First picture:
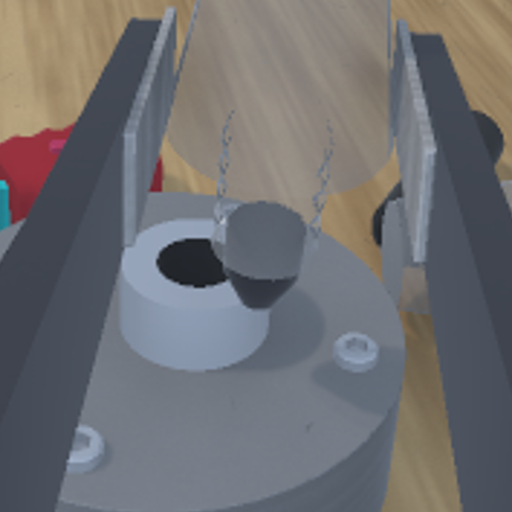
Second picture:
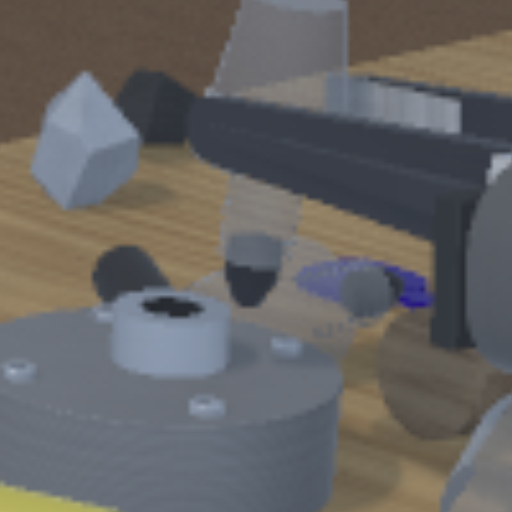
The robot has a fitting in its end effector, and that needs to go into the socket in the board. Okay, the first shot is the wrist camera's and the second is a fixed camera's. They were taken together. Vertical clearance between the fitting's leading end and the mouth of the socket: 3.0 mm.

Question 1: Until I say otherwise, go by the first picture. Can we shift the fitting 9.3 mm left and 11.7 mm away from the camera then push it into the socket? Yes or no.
No. Tilt the fitting's top 5 deg away from the camera, pivoting on its tip. Then make that move, and slide it straight in.
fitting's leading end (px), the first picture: (257, 297)
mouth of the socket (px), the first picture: (197, 261)
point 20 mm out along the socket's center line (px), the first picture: (204, 148)
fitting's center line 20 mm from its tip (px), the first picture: (272, 184)
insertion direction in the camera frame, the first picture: [-0.08, 0.92, 0.38]
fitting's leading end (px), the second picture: (246, 302)
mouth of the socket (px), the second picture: (172, 307)
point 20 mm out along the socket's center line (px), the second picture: (179, 209)
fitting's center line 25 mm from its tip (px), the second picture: (266, 182)
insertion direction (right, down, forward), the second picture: [-0.06, 0.94, 0.34]
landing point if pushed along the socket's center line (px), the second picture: (245, 317)
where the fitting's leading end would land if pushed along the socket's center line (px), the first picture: (256, 314)
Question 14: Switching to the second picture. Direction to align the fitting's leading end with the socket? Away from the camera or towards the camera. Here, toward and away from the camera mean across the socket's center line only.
away
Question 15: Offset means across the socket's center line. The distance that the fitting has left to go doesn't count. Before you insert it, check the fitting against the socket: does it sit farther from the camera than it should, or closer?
Closer
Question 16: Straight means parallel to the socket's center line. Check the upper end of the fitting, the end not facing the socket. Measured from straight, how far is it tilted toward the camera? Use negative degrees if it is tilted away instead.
3°
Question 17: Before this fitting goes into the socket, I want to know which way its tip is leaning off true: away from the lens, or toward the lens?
Away from the lens
